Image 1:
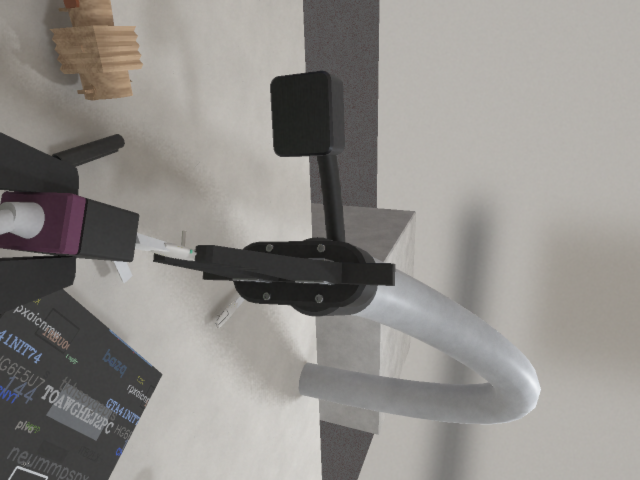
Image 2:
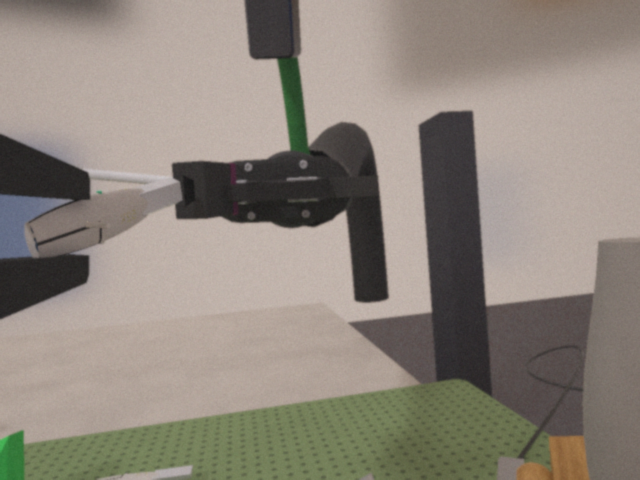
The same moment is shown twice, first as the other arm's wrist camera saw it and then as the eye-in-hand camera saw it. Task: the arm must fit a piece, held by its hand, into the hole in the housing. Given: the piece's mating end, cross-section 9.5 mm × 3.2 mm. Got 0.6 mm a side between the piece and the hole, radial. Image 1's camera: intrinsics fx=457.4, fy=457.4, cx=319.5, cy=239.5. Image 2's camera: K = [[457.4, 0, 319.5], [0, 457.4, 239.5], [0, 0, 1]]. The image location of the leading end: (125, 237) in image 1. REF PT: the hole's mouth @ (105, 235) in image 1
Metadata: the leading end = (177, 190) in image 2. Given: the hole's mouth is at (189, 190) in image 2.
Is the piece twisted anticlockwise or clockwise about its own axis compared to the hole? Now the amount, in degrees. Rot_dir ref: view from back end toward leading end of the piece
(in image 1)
Clockwise, 3°

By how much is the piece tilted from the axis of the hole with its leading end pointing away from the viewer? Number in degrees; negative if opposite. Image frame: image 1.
-10

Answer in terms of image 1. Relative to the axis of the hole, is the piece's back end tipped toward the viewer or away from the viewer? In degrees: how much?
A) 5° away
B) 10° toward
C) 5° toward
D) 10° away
D

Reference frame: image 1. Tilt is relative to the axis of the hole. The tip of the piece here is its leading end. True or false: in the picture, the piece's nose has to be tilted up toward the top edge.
False

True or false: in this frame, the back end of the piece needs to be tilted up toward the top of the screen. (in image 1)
True

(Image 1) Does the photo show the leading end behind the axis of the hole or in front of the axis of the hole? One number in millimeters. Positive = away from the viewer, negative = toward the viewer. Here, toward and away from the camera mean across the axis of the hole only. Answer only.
0.0

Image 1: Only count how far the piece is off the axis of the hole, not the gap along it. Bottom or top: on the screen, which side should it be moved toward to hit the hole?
bottom

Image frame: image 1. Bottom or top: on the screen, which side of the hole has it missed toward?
top

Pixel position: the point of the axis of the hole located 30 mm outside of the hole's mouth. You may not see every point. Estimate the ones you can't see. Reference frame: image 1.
(169, 248)

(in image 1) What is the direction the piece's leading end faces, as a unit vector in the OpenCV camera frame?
[-0.09, -0.14, -0.99]

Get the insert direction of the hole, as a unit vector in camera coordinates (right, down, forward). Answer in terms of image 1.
[-0.27, -0.14, -0.95]

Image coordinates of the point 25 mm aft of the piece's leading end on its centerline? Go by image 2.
(127, 208)

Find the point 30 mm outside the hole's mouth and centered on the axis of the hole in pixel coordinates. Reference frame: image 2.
(130, 192)

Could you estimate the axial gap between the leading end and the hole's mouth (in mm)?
8.0 mm

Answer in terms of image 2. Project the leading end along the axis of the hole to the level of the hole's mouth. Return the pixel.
(190, 190)

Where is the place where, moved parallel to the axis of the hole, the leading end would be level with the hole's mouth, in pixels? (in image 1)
(106, 233)
